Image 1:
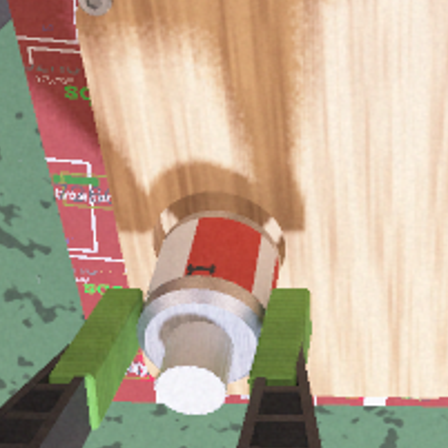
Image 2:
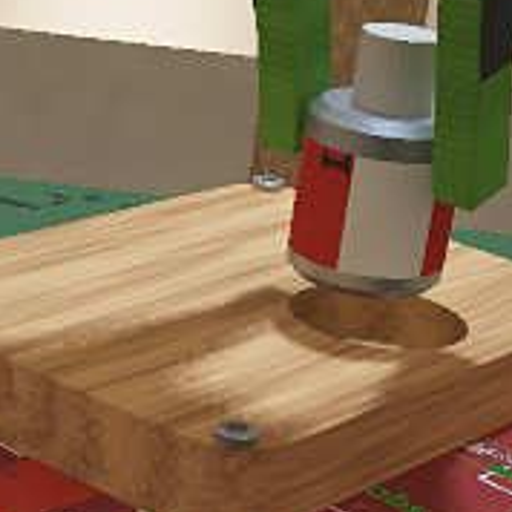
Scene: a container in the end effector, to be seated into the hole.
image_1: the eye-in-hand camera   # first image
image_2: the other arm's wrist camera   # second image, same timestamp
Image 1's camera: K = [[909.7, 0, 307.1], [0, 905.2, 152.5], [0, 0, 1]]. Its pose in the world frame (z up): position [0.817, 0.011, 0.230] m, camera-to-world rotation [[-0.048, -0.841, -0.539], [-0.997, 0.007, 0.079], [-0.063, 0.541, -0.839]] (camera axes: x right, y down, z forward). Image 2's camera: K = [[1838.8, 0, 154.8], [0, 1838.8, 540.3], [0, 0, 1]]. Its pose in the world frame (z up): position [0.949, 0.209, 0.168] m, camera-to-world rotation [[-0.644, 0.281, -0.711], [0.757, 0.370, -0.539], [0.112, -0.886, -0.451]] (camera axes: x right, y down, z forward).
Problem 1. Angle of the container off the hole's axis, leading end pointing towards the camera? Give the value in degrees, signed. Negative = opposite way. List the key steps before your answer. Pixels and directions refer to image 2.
If it were straight, the container would be seen about 72° from end-on
It's seen about 72° from end-on
Its rear end leans 72 - 72 = 0°
Final answer: 0

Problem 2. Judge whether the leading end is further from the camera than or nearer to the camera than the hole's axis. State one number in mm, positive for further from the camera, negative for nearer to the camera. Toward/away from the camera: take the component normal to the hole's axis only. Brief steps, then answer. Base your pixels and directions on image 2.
Image 2: leading end at (361, 276), hole at (378, 315)
Image 1: leading end at (221, 252), hole at (218, 246)
Let g be the gap along the axis, d the offset away from image 2's camera, and s the offset to the right in image 2
s ≈ -4.0 mm
In image 2 it looks 6.3 mm out along the axis: 0.95 g + 0.32 d = 6.3
In image 1 it looks 1.0 mm across the axis (right is positive): 0.73 d - 0.68 s = 1.0
Solving: g = 7.4 mm, d = -2.4 mm
Final answer: -2.4
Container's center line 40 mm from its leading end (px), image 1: (192, 383)
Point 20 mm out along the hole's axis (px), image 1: (205, 302)
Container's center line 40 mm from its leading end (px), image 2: (401, 44)
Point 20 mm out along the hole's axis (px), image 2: (397, 206)
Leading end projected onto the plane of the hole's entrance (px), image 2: (354, 316)
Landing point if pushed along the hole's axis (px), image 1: (226, 232)
